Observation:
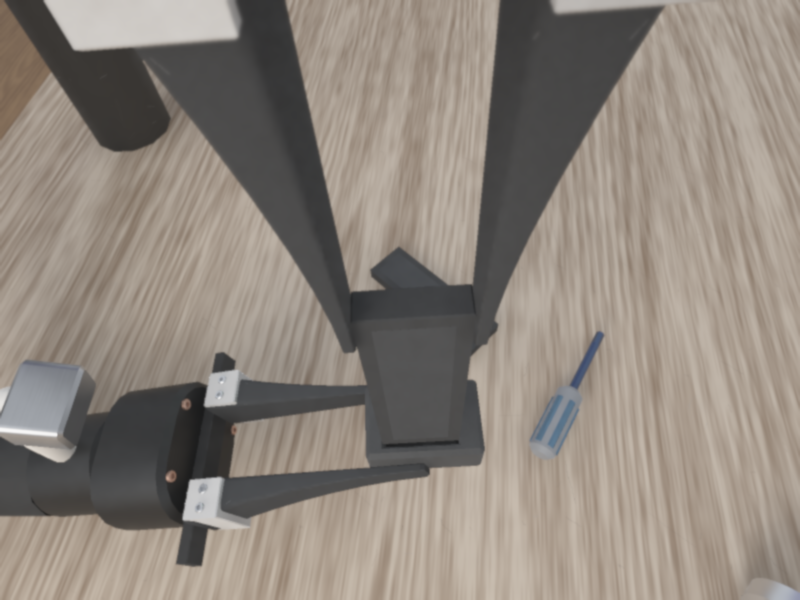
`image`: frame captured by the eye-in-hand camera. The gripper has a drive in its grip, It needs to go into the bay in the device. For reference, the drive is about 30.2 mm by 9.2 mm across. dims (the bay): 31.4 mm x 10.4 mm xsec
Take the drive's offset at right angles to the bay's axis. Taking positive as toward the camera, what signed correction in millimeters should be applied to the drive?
-2.5 mm

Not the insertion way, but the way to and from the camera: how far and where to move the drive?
2.5 mm farther from the camera

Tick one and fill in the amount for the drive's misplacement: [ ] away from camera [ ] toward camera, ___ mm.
Toward camera, 2.5 mm
